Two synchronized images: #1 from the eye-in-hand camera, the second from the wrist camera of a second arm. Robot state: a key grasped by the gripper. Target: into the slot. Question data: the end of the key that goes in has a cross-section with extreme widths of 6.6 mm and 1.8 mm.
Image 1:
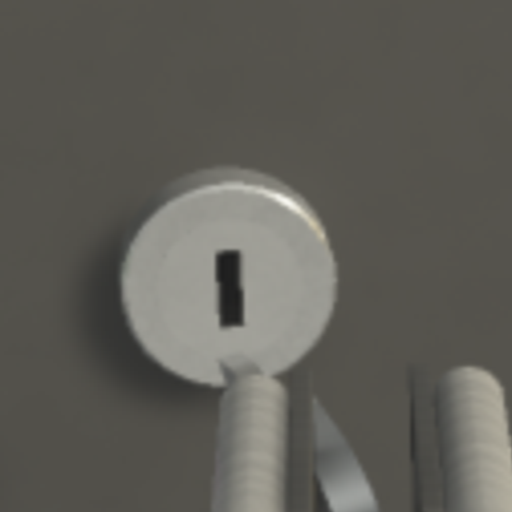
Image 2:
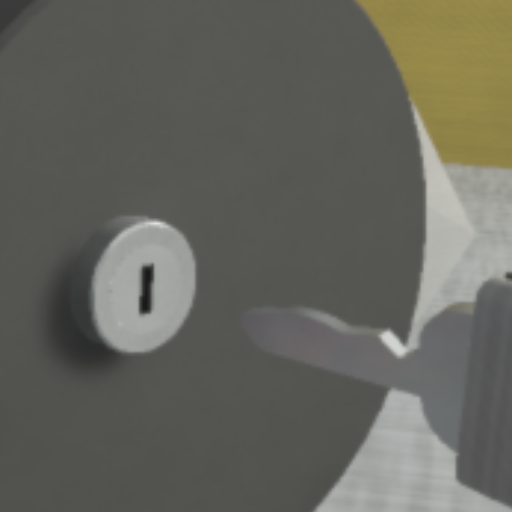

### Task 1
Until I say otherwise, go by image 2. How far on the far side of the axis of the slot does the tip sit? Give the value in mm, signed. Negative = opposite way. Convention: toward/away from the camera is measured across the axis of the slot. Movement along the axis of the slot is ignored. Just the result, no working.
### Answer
-2.3
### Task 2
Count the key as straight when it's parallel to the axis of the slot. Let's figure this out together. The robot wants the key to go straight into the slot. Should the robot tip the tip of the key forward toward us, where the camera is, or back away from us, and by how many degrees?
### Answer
Back away from us, 7 degrees.
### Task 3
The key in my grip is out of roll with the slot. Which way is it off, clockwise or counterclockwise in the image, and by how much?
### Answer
Counterclockwise, by 15°.
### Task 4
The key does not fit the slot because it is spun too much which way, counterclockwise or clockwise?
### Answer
counterclockwise
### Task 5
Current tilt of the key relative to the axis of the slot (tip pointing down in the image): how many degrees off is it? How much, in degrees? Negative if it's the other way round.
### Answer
3
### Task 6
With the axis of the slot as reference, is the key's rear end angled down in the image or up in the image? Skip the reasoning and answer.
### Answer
Up
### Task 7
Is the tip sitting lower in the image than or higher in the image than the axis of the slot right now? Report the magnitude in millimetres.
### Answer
Higher, 0.6 mm
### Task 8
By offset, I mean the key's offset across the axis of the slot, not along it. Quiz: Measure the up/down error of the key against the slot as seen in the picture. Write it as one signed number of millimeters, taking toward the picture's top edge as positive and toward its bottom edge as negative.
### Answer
+0.6 mm
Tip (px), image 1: (231, 365)
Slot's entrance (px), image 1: (229, 289)
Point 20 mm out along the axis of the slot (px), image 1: (254, 371)
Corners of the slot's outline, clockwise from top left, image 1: (214, 251), (240, 249), (244, 326), (219, 328)
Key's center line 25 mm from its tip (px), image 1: (310, 483)
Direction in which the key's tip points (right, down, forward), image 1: [-0.26, -0.42, 0.87]
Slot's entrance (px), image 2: (146, 289)
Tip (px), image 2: (245, 318)
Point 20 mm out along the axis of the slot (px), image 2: (245, 323)
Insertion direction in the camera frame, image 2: [-0.62, -0.26, 0.74]
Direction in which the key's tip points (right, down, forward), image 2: [-0.71, -0.24, 0.66]
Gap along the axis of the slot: 22.0 mm
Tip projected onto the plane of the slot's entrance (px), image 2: (135, 280)
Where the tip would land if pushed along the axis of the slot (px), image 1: (206, 275)
